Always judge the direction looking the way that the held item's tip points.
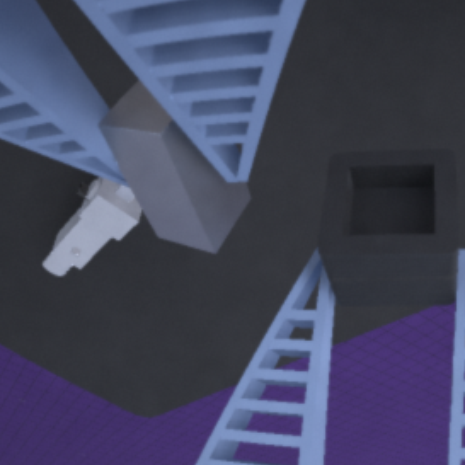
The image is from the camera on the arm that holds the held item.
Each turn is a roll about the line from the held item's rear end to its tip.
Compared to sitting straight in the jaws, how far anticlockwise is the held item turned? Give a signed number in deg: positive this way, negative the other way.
-18

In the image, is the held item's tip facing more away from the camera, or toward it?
Away
